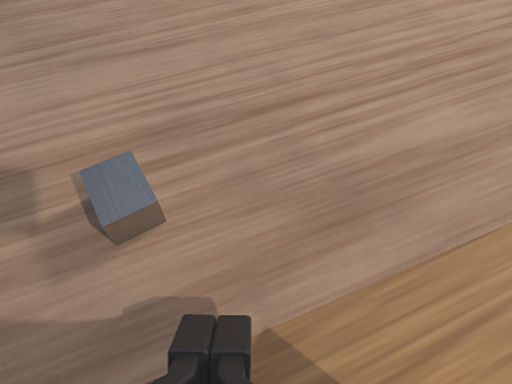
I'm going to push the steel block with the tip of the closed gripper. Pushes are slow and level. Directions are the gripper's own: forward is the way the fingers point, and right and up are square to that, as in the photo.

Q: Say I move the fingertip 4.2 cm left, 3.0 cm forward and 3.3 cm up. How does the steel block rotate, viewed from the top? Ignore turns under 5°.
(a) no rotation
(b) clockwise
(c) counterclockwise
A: b
